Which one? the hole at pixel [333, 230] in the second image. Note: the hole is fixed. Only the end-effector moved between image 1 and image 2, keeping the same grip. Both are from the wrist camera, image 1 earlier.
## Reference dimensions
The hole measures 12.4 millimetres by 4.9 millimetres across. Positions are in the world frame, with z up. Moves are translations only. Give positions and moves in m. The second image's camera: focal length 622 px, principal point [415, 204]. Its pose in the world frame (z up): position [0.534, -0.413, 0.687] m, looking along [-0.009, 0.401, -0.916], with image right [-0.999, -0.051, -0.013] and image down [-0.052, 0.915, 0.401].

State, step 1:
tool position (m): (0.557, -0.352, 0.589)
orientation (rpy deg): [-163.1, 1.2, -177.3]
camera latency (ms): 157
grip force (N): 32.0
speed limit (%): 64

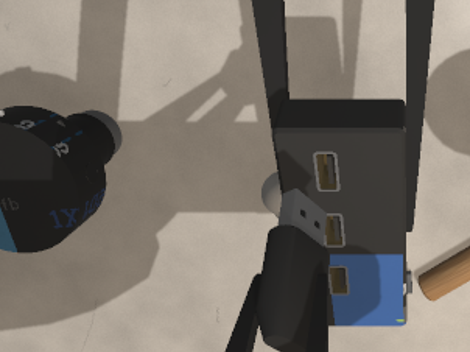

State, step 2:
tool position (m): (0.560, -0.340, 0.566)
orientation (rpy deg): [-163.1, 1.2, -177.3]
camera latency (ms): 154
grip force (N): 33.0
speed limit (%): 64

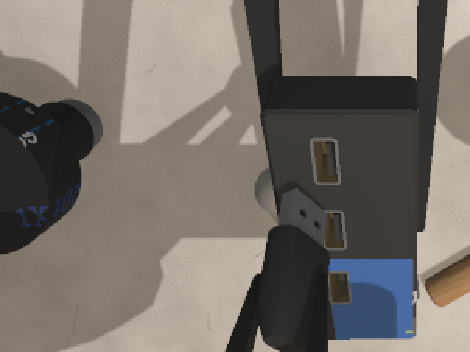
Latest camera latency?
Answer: 154 ms
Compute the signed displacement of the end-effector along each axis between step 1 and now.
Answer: (0.003, 0.012, -0.023)
